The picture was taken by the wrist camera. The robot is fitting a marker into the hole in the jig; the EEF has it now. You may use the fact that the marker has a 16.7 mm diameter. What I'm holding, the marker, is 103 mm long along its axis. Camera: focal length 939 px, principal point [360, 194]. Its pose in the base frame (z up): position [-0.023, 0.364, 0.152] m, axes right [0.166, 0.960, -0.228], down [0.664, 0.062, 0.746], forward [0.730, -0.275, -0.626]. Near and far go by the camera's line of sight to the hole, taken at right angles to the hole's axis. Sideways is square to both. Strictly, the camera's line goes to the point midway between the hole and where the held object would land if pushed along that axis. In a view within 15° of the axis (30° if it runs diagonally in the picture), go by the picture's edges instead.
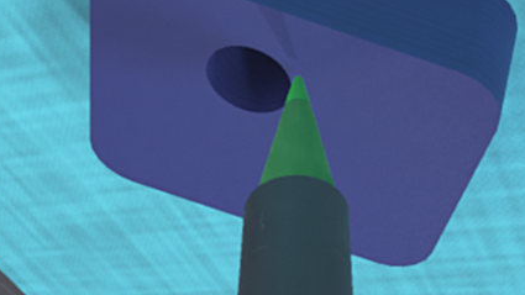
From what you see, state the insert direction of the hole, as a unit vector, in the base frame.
[0.00, 0.00, -1.00]
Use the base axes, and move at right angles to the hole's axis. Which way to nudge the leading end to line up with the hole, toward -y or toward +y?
-y
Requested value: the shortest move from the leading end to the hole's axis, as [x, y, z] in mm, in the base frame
[2.8, -11.5, 0.0]
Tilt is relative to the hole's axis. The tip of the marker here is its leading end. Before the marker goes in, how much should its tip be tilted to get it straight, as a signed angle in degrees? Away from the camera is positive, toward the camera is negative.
-13°
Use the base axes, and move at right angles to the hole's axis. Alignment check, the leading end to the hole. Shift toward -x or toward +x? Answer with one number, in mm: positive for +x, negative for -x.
3
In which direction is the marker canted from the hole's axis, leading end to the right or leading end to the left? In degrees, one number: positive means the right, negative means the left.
-12
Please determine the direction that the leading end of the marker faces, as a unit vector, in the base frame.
[0.09, -0.29, -0.95]
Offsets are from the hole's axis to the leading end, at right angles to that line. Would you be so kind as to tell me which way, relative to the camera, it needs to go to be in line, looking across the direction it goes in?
Away from the camera
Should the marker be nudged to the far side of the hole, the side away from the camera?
Yes
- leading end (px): [298, 79]
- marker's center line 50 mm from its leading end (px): [295, 275]
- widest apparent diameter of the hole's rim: 91 px
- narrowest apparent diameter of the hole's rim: 61 px
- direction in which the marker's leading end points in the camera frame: [-0.04, -0.67, 0.74]
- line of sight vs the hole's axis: 47 degrees
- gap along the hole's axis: 2 mm
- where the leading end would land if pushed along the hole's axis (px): [301, 71]
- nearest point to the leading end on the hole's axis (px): [245, 88]
